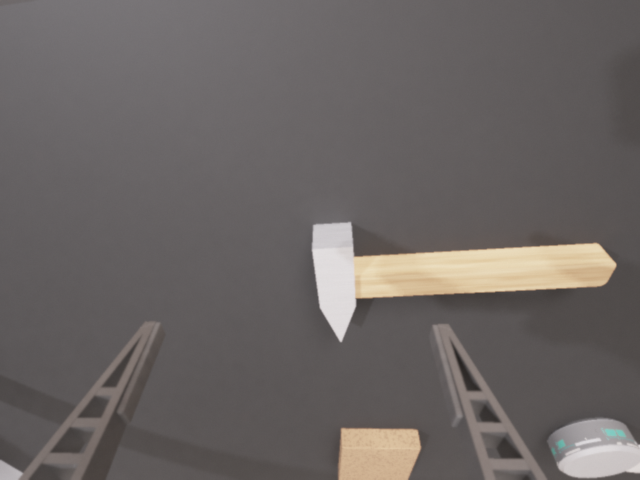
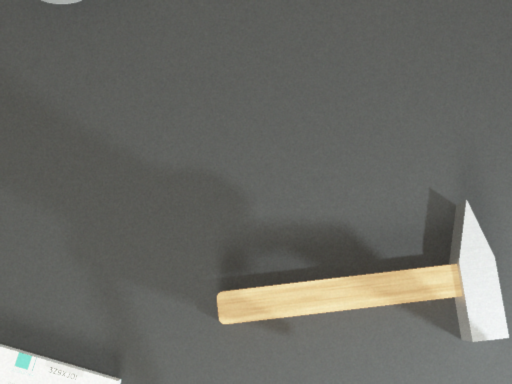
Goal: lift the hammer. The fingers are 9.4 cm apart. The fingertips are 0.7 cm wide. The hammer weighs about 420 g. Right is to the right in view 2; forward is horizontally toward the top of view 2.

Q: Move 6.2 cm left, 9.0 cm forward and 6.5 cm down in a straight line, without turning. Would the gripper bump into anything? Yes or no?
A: No
